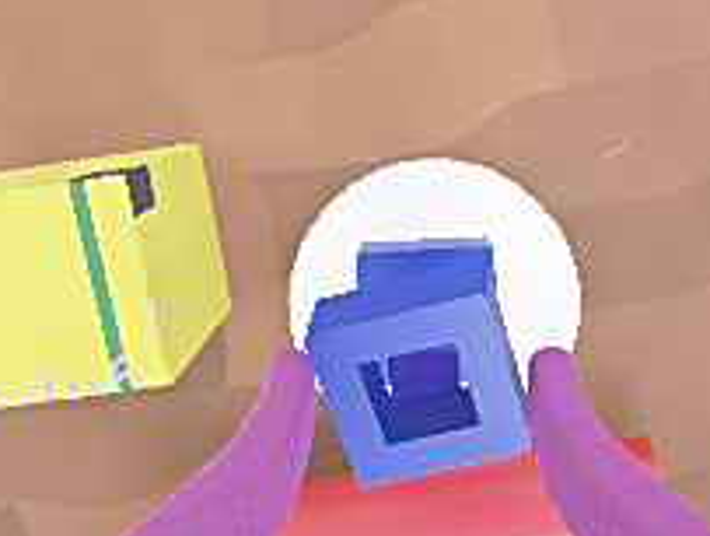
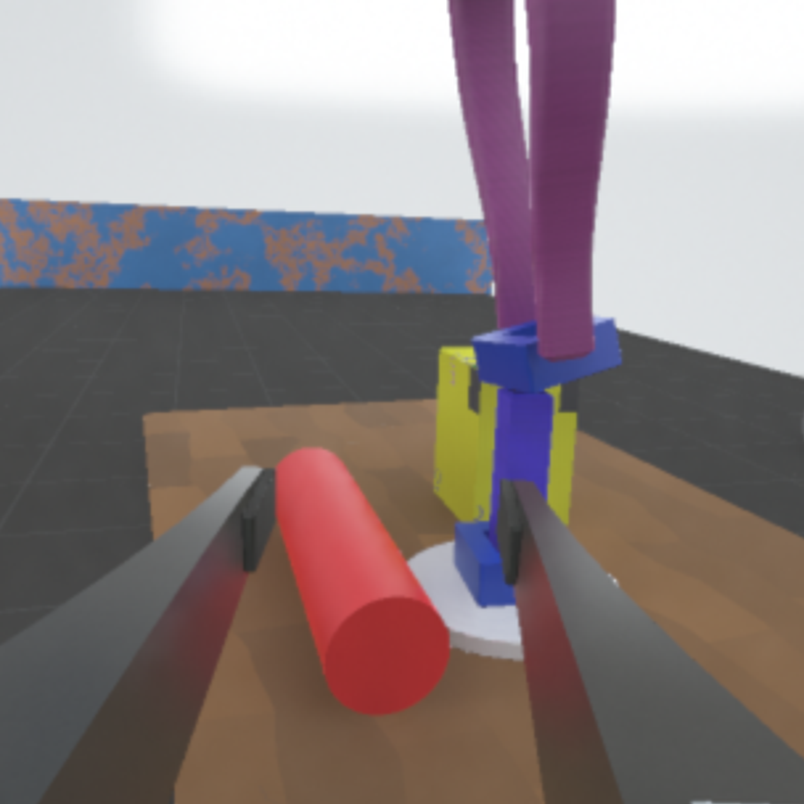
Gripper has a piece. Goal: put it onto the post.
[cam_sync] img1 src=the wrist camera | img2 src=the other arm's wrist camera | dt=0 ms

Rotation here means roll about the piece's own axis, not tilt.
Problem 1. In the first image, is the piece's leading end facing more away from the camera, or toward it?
Away
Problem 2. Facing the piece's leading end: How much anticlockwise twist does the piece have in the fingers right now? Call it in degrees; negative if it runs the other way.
-16
